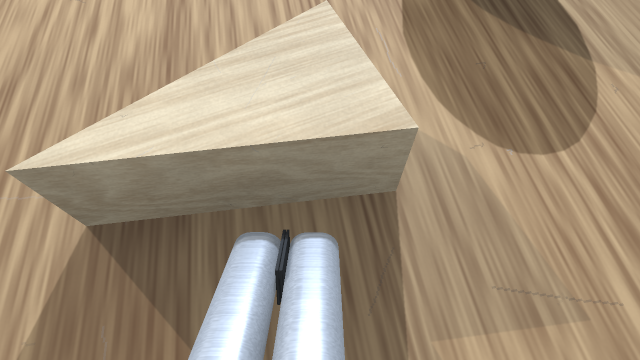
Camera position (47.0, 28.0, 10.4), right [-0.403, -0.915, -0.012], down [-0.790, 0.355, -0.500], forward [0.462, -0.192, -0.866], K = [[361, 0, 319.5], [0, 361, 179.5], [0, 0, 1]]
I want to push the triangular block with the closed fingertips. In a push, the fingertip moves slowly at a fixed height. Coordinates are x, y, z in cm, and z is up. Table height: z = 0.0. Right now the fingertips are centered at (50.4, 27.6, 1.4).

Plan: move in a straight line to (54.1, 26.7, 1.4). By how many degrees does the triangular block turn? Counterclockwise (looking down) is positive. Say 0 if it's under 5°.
0

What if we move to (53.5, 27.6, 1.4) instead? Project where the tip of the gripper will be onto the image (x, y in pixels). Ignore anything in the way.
(249, 154)
